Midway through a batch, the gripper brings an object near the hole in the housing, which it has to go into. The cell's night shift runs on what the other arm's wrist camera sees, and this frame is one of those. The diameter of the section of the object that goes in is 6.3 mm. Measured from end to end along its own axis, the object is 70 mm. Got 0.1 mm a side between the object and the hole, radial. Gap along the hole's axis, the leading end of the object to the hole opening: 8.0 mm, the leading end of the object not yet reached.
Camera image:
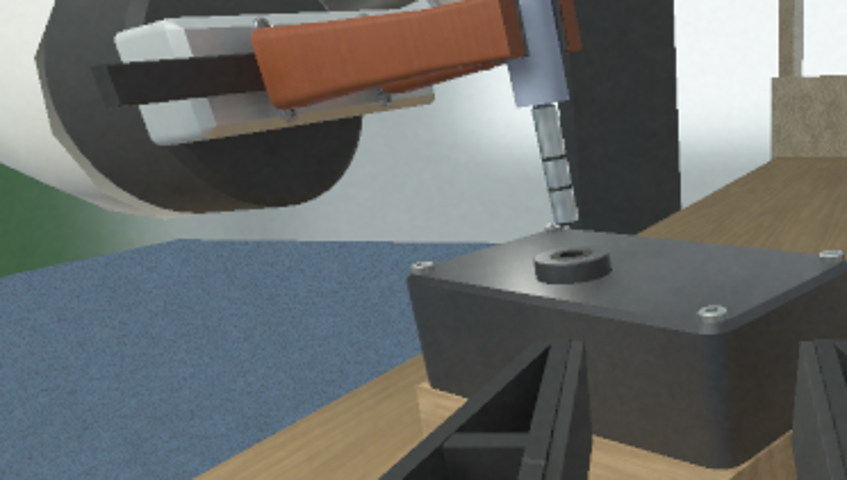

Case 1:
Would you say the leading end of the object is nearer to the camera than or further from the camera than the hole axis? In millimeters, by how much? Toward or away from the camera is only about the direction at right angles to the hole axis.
Hard to tell from this view: probably between 5 mm nearer and 7 mm further. I'd look again from closer, or from another side.
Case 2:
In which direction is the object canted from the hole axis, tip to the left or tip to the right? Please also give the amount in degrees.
Right, 3.4°
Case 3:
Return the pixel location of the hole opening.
(571, 254)
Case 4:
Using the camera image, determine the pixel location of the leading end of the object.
(567, 224)
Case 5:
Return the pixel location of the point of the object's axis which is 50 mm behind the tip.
(525, 15)
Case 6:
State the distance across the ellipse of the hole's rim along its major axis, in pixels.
25 px
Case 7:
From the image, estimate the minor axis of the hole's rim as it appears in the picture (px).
6 px
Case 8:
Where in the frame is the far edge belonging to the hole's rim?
(571, 251)
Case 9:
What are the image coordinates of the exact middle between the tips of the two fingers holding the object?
(542, 23)
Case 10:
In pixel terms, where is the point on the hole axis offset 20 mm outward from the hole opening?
(560, 177)
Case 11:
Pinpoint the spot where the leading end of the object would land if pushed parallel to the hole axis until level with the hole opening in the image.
(571, 254)
